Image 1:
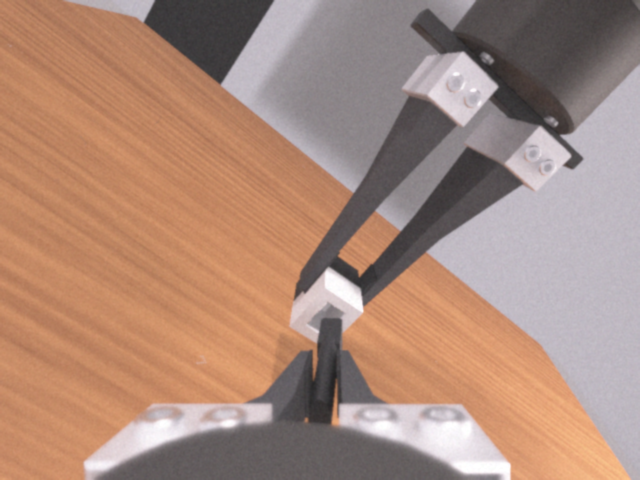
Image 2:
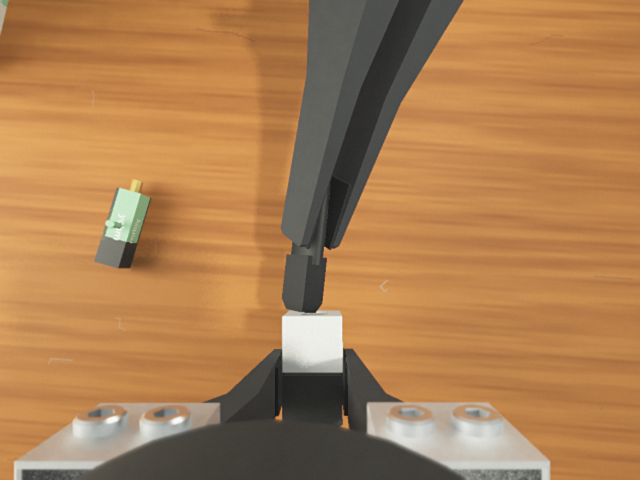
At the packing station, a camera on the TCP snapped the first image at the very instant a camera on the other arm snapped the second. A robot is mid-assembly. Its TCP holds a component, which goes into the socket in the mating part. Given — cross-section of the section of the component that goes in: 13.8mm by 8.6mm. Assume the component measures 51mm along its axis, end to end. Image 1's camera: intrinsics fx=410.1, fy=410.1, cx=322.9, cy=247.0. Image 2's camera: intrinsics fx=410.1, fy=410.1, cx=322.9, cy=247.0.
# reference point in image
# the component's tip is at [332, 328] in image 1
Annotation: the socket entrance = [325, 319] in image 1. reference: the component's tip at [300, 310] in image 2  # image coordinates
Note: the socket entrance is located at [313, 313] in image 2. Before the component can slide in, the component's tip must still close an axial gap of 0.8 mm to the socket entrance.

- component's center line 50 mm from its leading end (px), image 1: [319, 418]
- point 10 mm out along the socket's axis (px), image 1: [325, 334]
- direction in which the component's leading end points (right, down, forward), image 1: [0.10, -0.38, 0.92]
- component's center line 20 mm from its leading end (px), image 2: [306, 256]
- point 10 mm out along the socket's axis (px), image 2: [313, 285]
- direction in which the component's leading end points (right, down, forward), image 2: [-0.10, 0.99, -0.06]
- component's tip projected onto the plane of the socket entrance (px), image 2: [300, 313]
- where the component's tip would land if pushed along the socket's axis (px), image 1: [332, 327]
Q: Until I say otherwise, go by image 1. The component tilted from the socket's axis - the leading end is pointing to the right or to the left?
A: right
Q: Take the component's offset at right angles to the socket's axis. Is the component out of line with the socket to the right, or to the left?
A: right
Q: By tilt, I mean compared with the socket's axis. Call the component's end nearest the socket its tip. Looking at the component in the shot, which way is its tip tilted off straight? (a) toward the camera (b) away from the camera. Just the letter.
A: b
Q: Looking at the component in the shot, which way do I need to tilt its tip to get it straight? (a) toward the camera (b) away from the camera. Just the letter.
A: a
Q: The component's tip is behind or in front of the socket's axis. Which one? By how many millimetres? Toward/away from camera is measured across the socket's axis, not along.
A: behind, 3.8 mm
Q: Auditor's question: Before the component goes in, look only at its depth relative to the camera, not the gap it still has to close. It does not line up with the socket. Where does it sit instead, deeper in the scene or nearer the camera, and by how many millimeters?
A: Deeper in the scene, 3.8 mm
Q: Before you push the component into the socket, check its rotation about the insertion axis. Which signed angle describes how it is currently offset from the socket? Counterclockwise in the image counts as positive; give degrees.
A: +39°
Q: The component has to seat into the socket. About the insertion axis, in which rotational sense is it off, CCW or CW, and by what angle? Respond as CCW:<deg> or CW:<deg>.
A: CCW:39
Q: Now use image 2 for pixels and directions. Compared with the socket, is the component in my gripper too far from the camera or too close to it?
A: It's too far from the camera.
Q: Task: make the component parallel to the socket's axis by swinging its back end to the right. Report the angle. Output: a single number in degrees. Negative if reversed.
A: -6
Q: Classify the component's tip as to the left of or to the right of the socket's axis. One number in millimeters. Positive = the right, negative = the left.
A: -4.7
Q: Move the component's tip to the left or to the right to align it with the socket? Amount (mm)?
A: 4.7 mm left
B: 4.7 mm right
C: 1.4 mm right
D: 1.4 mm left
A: B
